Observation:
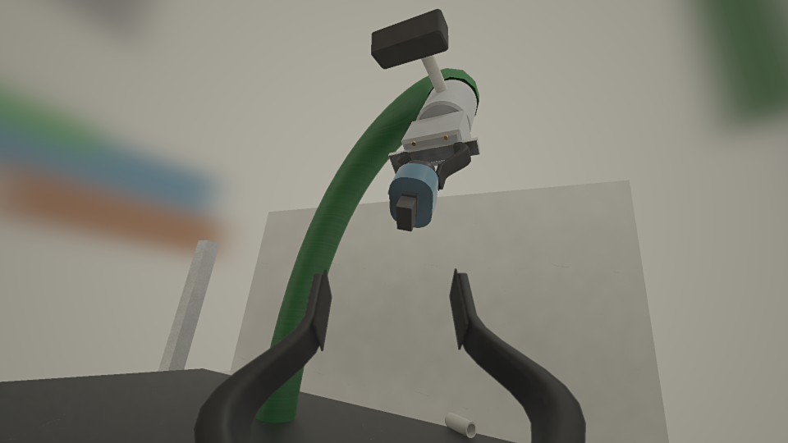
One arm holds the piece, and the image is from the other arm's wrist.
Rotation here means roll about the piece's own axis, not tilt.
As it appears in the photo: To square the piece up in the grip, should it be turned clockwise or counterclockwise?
Counterclockwise
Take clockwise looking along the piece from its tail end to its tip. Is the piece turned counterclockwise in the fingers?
Yes
